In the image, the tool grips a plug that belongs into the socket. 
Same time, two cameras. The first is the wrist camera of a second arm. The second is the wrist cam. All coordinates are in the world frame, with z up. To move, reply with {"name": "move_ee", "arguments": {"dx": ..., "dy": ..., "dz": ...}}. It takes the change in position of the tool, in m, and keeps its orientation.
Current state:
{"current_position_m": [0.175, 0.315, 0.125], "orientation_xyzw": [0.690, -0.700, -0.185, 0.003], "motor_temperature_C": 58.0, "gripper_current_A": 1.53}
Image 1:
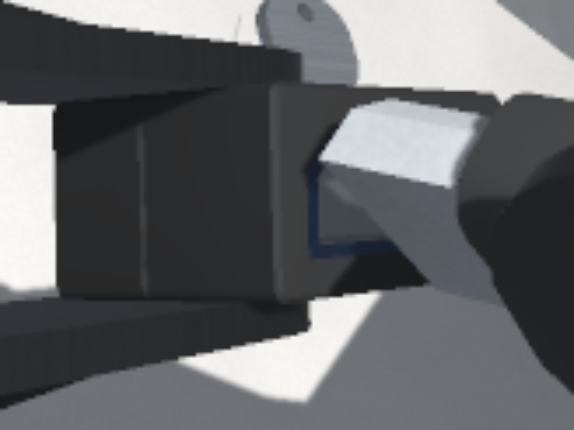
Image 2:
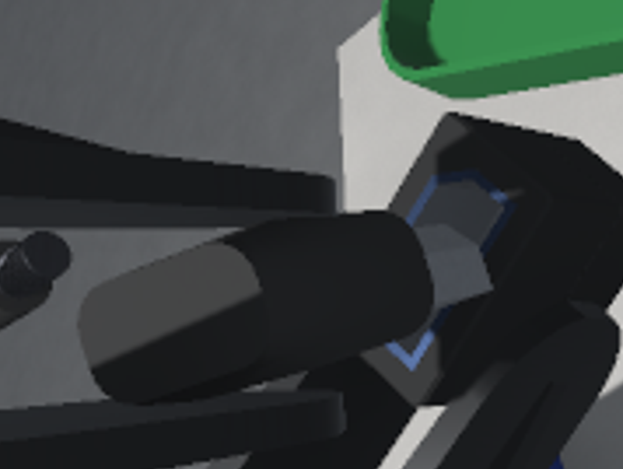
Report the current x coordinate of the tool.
0.175 m
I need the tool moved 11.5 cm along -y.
{"name": "move_ee", "arguments": {"dx": 0.000, "dy": -0.115, "dz": 0.000}}
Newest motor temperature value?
58.0 C
